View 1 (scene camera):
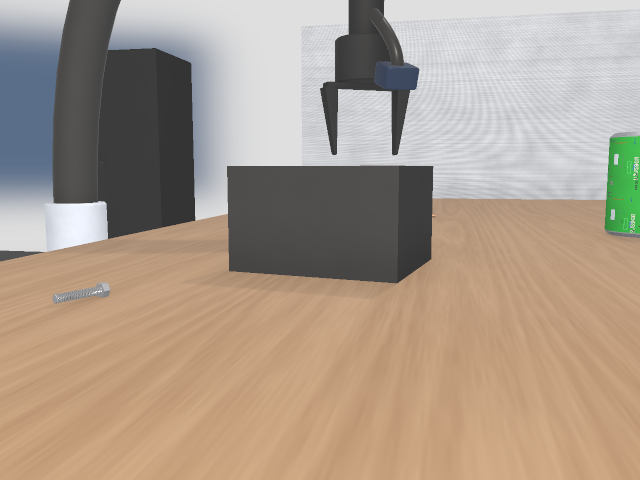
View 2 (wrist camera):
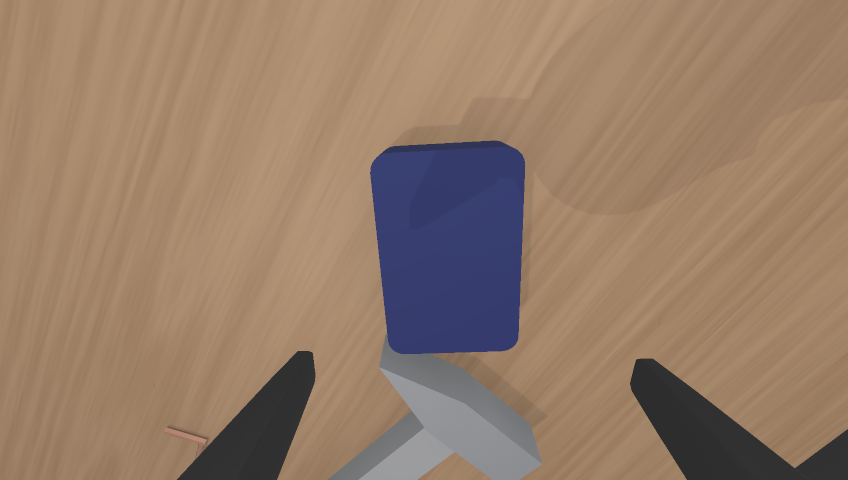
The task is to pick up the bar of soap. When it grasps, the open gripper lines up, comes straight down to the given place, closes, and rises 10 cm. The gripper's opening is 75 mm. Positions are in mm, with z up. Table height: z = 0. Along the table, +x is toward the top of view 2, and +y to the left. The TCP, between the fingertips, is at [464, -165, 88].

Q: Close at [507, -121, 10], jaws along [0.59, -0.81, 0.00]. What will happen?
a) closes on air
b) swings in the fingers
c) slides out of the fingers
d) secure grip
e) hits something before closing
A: a
